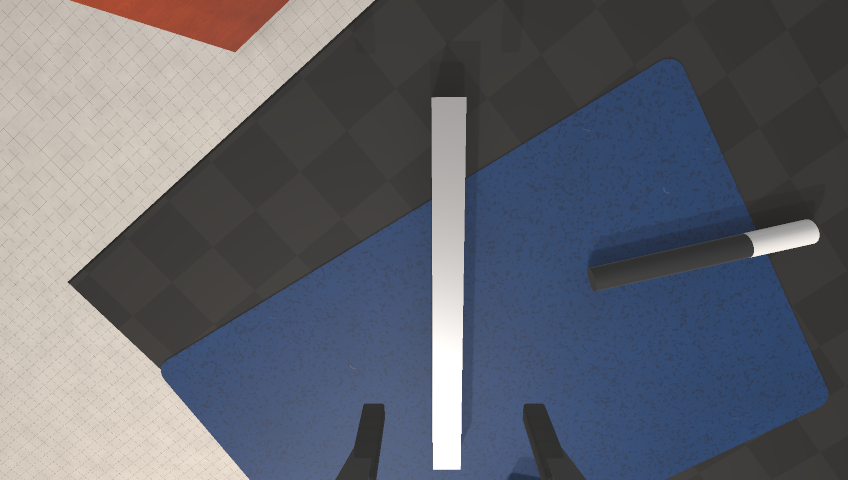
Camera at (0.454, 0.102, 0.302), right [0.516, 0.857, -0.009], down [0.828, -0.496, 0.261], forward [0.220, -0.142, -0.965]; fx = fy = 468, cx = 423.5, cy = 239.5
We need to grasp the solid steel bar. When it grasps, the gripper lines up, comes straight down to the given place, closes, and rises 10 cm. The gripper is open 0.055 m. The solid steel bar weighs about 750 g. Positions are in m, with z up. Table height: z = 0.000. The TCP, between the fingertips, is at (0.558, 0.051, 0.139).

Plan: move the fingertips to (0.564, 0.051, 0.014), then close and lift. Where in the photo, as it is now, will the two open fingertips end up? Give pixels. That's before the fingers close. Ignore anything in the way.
(406, 302) and (490, 302)

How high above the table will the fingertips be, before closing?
0.014 m

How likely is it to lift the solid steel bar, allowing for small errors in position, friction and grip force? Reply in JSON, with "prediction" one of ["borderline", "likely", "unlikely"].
{"prediction": "likely"}

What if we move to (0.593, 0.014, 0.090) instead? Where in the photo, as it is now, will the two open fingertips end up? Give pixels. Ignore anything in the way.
(369, 435) and (473, 435)

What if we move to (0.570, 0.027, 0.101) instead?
(363, 404) and (475, 404)

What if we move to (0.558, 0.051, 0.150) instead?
(382, 429) and (528, 429)
